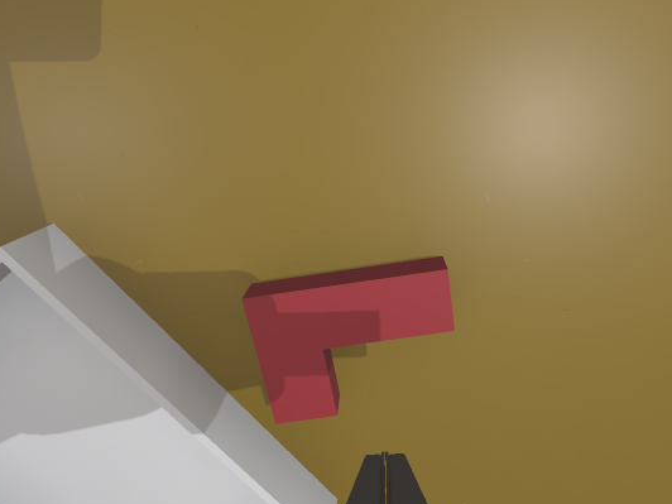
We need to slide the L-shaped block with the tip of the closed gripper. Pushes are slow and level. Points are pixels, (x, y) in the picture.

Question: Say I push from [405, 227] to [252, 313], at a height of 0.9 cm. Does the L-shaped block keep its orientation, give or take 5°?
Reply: No.
